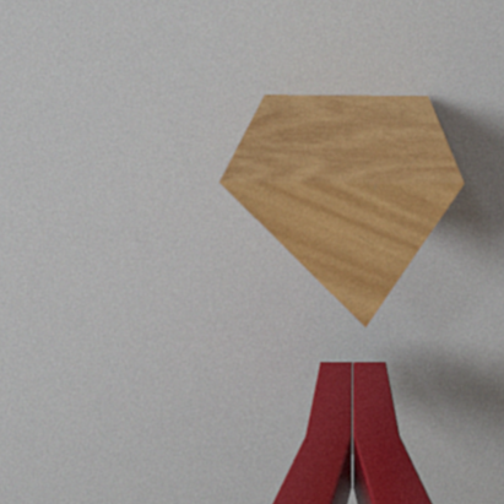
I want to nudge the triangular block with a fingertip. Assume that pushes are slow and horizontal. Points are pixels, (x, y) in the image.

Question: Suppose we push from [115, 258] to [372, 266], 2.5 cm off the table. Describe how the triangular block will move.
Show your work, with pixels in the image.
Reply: In the image, it goes mostly right.
The center of mass is at [351, 176]. Projected to the push's height, it's at [351, 187].
The push's line passes below the center of mass.
Pushing right, below the center of mass, turns it counterclockwise.
Answer: It slides, and turns counterclockwise by about 40° (seen from above).
